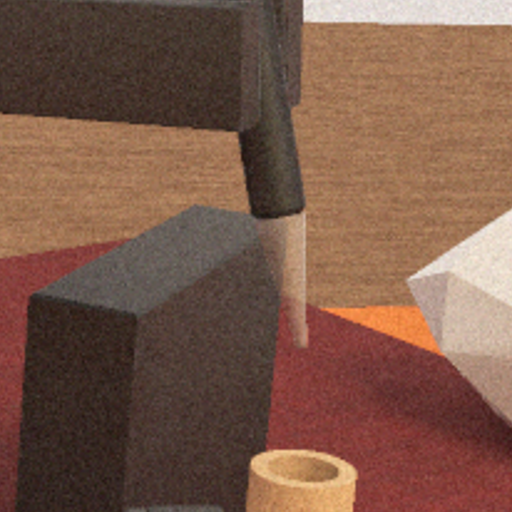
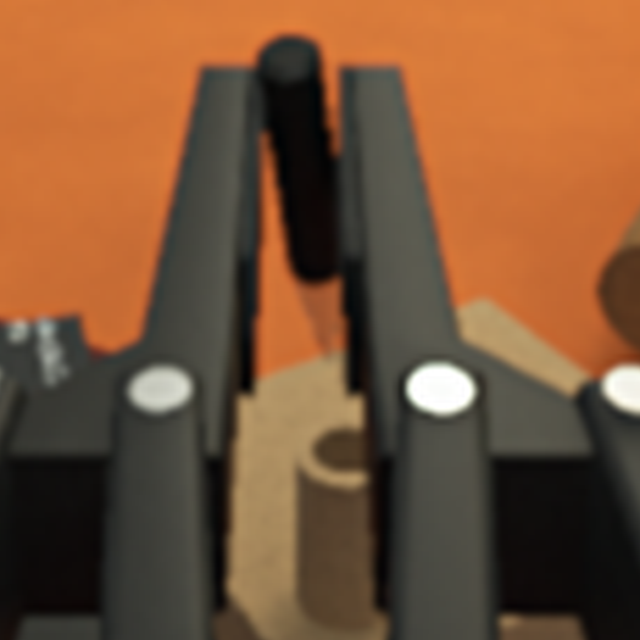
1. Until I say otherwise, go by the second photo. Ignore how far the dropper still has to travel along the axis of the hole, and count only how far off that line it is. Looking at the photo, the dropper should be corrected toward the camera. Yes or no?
No
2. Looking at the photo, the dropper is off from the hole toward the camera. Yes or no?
Yes
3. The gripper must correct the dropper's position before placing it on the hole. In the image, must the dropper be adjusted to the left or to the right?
To the right
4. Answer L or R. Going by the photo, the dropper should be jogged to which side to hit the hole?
R
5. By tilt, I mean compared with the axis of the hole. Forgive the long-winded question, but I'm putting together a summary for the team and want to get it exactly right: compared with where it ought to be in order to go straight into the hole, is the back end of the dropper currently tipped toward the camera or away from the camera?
Toward
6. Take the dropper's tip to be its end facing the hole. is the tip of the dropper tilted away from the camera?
yes
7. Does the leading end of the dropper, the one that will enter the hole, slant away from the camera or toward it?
away
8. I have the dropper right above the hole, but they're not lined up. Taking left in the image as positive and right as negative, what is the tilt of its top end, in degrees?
5°
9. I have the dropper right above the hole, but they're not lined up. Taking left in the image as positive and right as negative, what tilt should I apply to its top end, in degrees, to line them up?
-5°
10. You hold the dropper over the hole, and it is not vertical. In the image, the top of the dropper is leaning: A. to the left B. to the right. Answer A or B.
A
